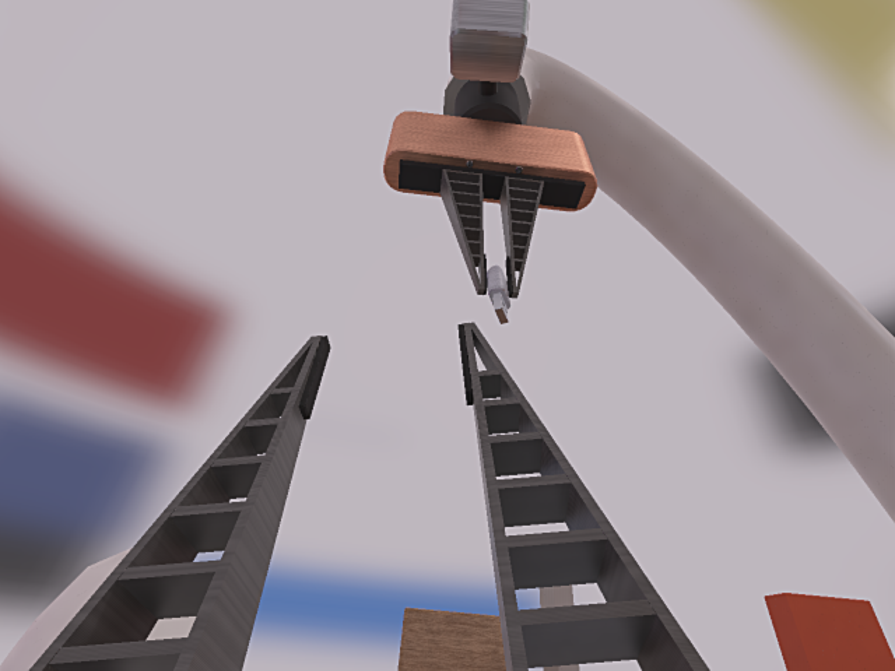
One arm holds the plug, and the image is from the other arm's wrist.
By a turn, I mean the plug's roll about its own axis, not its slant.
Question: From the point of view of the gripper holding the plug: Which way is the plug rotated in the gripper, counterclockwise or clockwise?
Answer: Clockwise
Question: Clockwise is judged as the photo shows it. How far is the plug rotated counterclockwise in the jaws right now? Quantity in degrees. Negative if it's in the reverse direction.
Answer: +28
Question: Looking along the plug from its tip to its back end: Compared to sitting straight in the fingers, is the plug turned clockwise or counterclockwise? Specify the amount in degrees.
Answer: Counterclockwise, 28°
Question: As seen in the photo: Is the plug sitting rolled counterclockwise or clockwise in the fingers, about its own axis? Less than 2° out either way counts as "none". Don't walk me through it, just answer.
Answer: Counterclockwise
